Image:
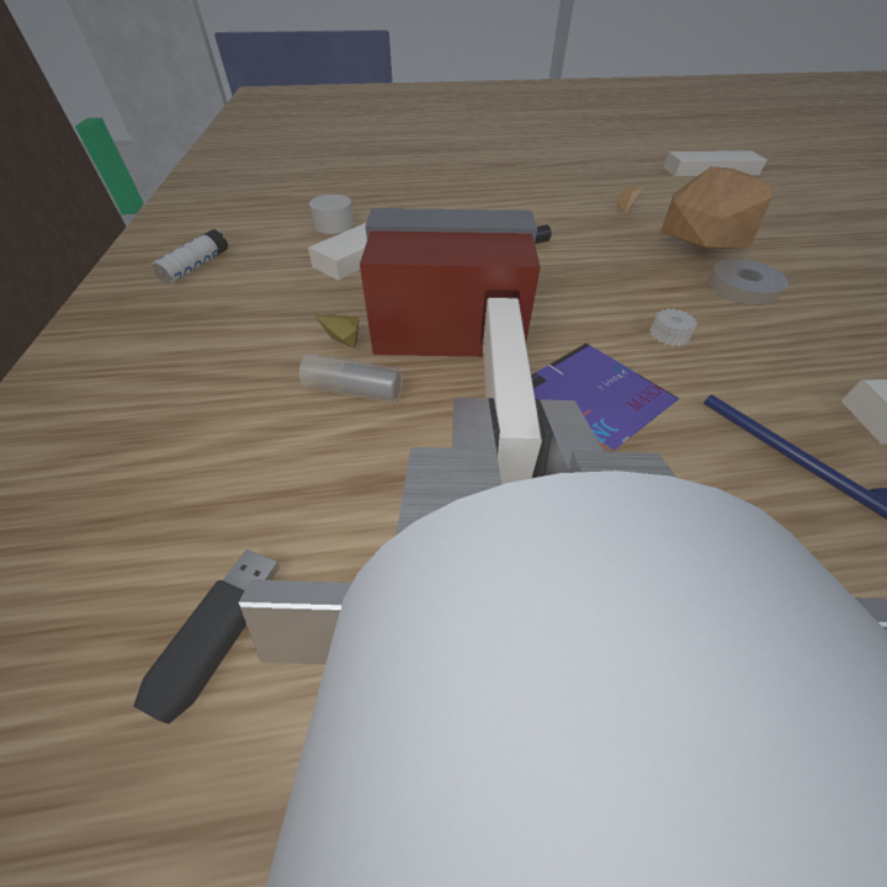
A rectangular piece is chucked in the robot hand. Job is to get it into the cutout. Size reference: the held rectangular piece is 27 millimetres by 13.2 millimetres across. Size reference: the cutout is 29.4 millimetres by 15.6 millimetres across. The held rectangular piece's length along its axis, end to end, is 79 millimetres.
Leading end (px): (499,325)
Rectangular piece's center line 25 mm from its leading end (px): (503,360)
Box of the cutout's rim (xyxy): [480, 289, 520, 345]
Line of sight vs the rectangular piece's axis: 34 degrees
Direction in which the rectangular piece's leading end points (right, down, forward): [0.03, -0.75, 0.66]
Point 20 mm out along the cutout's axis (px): (502,345)
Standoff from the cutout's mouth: 6 mm
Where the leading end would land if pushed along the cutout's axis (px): (498,317)
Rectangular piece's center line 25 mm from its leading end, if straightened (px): (503,360)
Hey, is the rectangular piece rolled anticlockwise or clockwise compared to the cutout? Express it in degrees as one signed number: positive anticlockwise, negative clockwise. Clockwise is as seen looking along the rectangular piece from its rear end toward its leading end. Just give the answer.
0
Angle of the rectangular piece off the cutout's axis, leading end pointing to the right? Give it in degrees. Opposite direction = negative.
0
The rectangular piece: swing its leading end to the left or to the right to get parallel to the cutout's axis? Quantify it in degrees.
0 degrees
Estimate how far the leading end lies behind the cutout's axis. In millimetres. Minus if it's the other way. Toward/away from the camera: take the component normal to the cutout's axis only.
-1
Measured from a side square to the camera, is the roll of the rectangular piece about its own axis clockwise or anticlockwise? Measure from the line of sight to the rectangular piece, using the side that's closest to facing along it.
Clockwise
